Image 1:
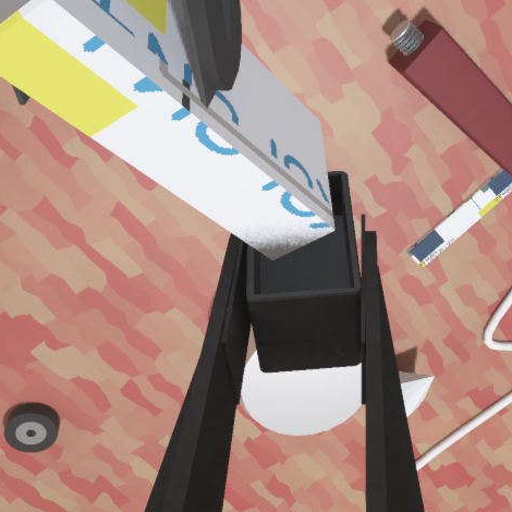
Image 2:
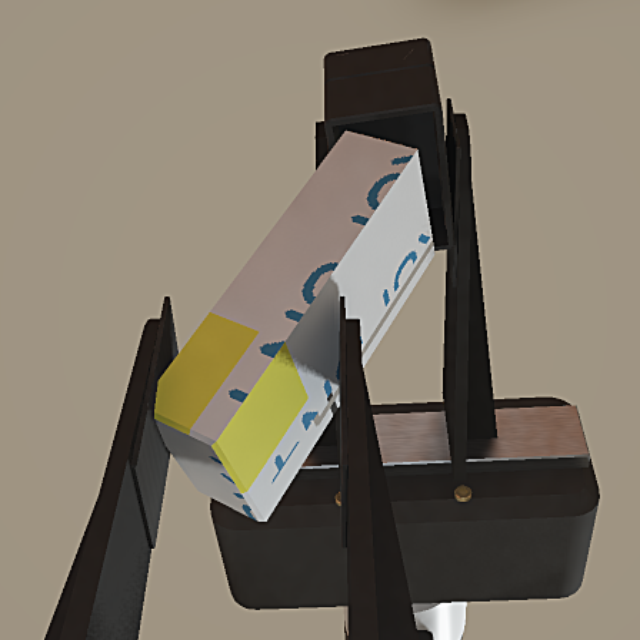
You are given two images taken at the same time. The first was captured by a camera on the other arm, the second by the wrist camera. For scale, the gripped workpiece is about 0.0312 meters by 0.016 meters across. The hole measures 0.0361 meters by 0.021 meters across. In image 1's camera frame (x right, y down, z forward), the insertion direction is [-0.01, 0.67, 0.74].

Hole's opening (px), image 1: [301, 229]
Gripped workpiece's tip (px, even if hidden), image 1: [299, 190]
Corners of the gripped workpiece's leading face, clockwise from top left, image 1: [269, 155], [319, 127], [333, 230], [277, 257]
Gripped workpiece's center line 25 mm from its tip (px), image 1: [224, 127]
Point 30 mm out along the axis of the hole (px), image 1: [291, 120]
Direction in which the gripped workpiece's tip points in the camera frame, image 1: [0.52, 0.42, 0.75]
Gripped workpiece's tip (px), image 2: [394, 192]
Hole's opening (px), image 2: [393, 189]
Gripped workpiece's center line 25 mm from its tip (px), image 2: [333, 281]
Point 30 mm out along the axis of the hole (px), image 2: [402, 283]
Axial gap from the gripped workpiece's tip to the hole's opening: 7 mm
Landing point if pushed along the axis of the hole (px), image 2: [392, 171]
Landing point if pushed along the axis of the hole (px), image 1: [301, 214]
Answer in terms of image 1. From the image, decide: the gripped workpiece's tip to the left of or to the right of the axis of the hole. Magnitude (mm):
0 mm
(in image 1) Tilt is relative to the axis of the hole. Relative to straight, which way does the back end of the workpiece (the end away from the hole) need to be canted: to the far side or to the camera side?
Far side
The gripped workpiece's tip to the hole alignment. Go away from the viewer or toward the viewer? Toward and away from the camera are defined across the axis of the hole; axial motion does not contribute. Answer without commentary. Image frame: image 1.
Toward
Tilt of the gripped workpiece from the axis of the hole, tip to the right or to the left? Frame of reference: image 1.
Right
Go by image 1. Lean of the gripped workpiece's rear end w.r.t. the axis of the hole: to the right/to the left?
Left
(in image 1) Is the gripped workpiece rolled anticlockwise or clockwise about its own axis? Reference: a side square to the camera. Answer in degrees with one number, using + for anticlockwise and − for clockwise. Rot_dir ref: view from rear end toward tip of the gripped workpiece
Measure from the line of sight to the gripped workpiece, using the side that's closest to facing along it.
-33
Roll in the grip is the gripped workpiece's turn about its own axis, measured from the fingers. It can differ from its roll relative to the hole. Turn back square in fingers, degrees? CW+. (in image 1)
+13°
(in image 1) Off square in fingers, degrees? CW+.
-13°
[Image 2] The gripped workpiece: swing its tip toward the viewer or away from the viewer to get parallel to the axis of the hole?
Away
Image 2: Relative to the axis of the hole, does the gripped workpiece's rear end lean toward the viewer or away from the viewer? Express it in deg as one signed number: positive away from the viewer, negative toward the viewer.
11
